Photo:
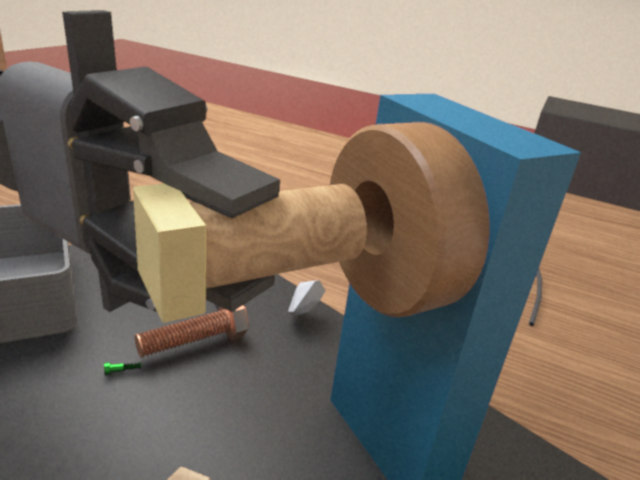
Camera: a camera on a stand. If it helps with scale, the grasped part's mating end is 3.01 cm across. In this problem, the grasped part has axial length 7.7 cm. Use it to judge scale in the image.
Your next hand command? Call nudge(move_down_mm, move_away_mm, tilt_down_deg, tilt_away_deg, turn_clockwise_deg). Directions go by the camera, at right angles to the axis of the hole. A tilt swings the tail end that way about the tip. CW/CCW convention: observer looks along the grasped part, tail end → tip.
nudge(0.0, 0.0, 0, 0, 0)
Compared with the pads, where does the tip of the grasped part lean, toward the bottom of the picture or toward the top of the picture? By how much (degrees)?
1° down
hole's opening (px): (371, 217)
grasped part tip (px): (344, 221)
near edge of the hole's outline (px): (393, 214)
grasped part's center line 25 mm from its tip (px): (288, 230)
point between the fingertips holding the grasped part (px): (255, 246)
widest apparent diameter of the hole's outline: 74 px
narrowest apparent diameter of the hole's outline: 42 px
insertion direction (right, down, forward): [0.87, -0.15, 0.47]
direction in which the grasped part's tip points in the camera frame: [0.87, -0.15, 0.48]
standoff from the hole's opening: 12.6 mm
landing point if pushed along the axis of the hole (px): (371, 217)
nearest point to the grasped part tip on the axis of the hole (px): (344, 221)
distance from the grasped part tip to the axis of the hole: 0.0 mm
